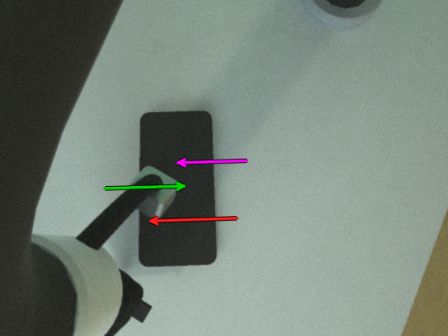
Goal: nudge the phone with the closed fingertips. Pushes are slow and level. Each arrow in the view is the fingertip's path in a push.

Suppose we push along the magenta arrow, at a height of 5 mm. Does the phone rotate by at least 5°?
Yes
